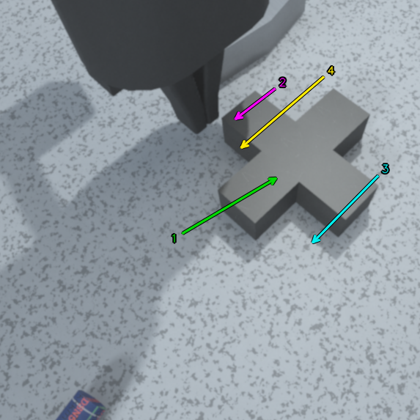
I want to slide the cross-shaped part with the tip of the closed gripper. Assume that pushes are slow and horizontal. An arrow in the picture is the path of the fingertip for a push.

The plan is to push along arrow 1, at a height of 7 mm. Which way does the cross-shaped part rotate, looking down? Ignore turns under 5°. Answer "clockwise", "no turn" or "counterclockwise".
no turn
